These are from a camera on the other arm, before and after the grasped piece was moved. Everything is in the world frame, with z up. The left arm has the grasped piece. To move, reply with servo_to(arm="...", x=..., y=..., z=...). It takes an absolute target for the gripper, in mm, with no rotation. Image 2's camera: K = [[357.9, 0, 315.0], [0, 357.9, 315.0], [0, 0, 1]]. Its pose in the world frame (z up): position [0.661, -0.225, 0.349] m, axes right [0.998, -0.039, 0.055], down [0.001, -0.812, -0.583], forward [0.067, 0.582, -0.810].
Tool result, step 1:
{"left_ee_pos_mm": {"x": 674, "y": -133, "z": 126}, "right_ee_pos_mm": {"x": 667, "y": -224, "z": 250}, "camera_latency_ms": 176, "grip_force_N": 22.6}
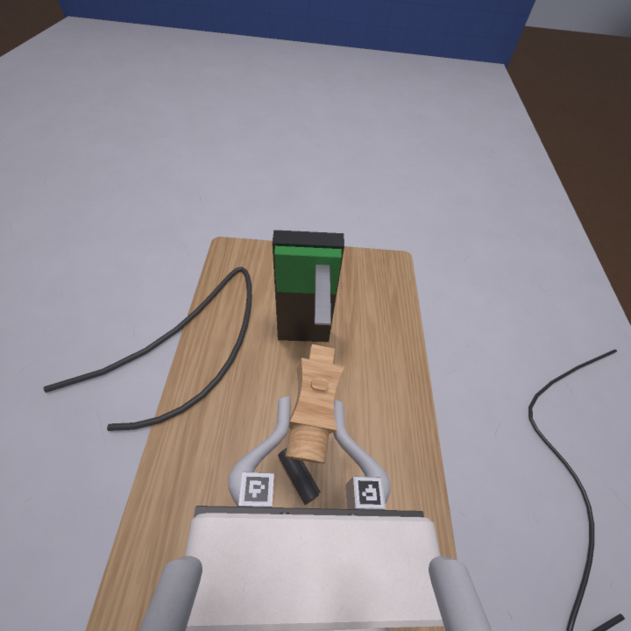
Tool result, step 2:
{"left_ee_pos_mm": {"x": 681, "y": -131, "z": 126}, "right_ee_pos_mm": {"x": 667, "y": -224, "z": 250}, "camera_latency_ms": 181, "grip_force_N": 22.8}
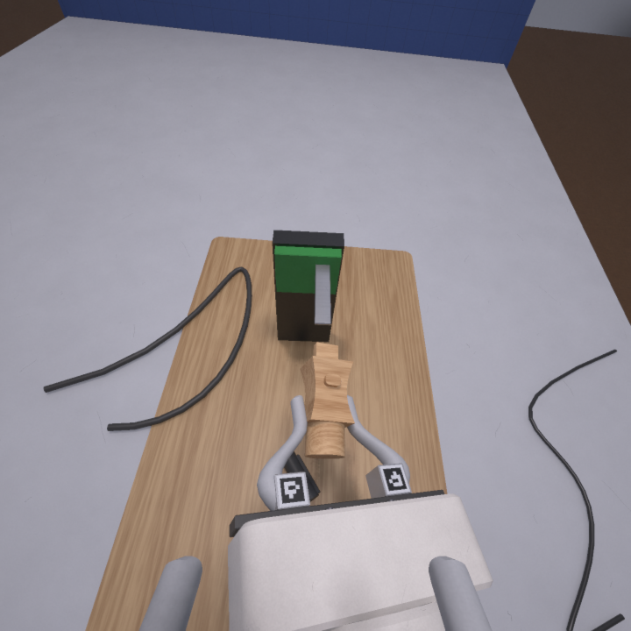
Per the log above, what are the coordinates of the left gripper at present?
{"x": 681, "y": -131, "z": 126}

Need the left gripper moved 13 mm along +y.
servo_to(arm="left", x=681, y=-118, z=126)
